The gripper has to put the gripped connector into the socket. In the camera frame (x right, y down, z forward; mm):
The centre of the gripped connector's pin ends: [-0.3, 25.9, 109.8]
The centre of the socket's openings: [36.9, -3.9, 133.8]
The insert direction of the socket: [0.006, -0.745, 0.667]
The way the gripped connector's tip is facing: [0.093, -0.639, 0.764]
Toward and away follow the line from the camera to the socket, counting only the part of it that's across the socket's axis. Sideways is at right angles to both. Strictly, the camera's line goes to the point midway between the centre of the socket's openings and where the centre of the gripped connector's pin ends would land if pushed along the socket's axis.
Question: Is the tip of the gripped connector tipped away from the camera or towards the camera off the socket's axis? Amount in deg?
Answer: 9° away
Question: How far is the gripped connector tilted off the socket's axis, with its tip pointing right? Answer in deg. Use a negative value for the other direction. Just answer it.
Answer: 3
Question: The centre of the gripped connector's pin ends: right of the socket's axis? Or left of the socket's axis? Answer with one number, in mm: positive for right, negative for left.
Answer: -37
